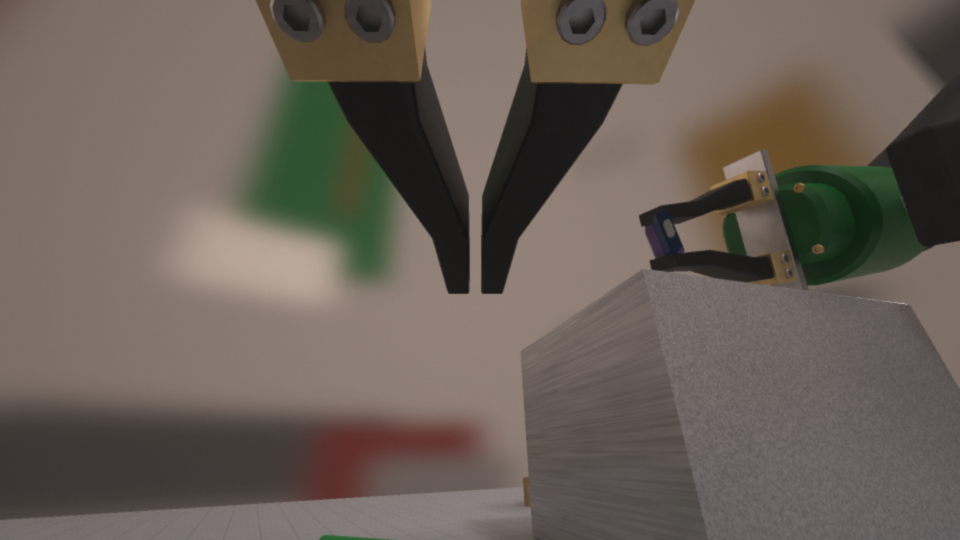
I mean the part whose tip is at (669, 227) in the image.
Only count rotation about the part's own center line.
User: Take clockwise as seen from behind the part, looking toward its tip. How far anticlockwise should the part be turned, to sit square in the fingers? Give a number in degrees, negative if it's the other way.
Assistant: 8
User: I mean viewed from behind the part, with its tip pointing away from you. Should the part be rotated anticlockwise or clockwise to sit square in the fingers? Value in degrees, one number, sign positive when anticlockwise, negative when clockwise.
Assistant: 8
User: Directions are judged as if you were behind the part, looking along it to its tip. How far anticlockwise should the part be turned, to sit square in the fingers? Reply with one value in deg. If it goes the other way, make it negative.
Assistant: 8
